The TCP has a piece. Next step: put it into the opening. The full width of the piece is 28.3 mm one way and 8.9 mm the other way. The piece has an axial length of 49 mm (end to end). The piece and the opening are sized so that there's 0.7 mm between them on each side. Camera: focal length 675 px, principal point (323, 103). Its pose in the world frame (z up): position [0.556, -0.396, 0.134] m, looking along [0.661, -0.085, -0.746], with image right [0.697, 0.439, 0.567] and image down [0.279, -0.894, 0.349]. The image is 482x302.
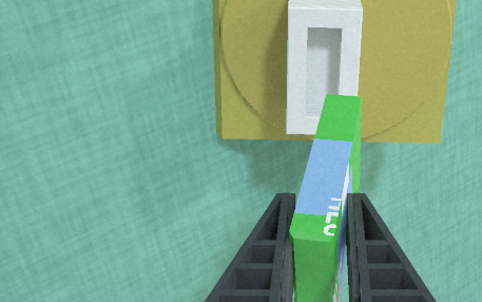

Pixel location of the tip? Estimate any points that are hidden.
(344, 137)
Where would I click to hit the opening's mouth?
(323, 74)
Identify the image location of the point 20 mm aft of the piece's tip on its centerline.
(333, 188)
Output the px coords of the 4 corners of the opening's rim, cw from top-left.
(307, 27), (342, 28), (337, 119), (305, 118)
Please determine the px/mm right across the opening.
3.3
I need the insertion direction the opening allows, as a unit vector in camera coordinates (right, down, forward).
[-0.02, -0.40, 0.92]
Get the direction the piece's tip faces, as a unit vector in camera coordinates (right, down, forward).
[0.16, -0.58, 0.80]
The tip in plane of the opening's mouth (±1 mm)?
No
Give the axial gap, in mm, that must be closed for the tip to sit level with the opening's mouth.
31.9 mm
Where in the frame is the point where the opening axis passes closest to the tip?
(325, 118)
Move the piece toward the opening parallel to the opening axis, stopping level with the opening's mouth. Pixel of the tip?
(339, 90)
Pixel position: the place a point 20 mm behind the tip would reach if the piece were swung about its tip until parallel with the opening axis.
(348, 174)
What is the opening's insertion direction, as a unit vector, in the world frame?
[0.48, 0.27, -0.84]
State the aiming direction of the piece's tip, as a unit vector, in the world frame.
[0.48, 0.52, -0.71]
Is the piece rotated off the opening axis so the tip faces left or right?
Right
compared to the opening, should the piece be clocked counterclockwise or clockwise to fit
clockwise
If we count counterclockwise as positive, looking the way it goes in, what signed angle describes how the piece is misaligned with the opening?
2°
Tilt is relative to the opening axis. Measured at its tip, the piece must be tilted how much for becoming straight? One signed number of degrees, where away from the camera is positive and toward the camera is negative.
+11°
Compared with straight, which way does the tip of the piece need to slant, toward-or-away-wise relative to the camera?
Away from the camera
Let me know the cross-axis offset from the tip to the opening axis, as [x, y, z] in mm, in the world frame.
[-6.3, 2.4, -2.8]
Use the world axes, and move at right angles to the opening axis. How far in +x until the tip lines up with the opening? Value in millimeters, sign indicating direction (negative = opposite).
-6.3
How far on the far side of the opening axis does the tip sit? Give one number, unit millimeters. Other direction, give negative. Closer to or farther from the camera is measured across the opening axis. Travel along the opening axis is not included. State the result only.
+5.8
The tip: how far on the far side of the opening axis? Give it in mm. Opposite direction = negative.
+5.8
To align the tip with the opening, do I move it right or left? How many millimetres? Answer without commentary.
Left, 4.4 mm
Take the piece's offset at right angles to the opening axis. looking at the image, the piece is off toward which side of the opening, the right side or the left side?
the right side
